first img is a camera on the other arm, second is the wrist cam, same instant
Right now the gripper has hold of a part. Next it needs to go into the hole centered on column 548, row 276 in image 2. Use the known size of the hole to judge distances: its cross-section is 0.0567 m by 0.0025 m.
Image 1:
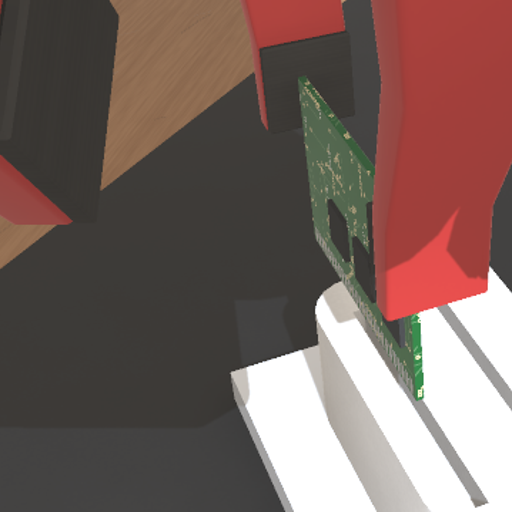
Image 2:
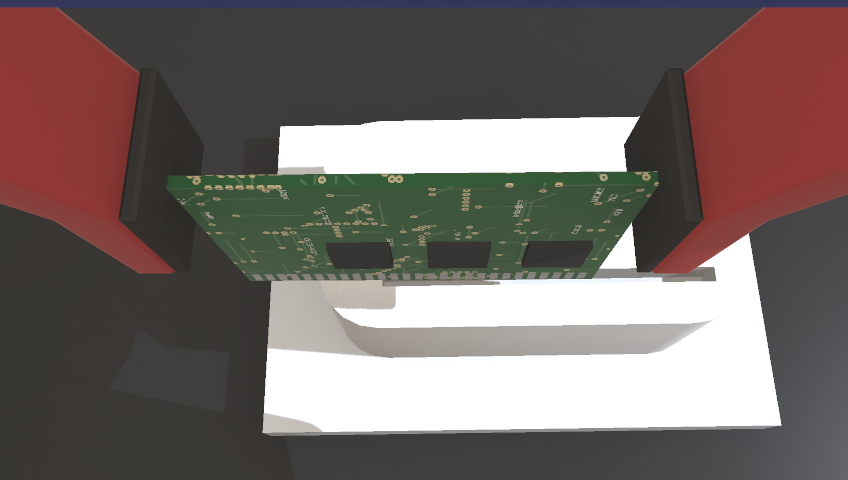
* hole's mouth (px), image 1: (414,398)
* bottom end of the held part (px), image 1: (364,311)
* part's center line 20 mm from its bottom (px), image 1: (357,228)
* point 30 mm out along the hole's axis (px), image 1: (407,268)
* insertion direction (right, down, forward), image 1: [0.01, 0.84, 0.54]
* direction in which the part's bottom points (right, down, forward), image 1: [0.02, 0.85, 0.53]
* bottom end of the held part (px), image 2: (420,275)
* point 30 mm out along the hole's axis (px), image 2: (583,212)
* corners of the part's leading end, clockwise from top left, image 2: (256,271), (585,269), (586,279), (255,281)
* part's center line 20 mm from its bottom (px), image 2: (416,234)
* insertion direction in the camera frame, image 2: [0.01, 0.33, 0.94]
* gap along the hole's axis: 4.8 mm
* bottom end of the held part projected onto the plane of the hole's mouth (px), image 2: (420,283)
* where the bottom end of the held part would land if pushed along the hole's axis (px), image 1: (366,330)

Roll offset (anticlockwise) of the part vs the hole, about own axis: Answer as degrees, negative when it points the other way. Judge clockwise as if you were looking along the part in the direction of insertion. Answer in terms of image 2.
-1

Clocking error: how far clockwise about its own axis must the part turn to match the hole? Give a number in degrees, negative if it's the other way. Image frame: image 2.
-1

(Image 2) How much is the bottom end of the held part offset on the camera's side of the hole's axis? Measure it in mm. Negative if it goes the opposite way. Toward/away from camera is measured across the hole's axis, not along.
6.7

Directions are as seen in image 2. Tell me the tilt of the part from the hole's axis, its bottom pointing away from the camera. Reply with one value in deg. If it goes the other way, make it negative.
0

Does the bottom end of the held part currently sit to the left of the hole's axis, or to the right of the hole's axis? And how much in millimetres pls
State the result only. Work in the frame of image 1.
8.3 mm left

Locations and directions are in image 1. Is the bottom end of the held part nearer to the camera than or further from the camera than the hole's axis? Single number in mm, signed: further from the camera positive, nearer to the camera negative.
20.2

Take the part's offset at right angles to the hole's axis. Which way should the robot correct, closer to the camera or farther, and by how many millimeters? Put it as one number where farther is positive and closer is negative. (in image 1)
-20.2 mm
